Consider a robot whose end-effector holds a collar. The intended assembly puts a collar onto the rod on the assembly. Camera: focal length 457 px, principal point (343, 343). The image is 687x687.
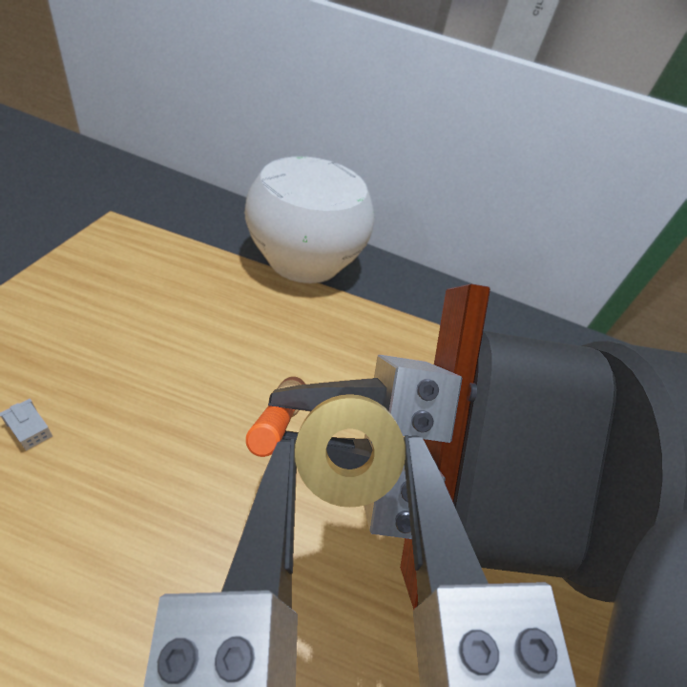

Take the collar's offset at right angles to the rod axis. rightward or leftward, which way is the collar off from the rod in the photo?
rightward
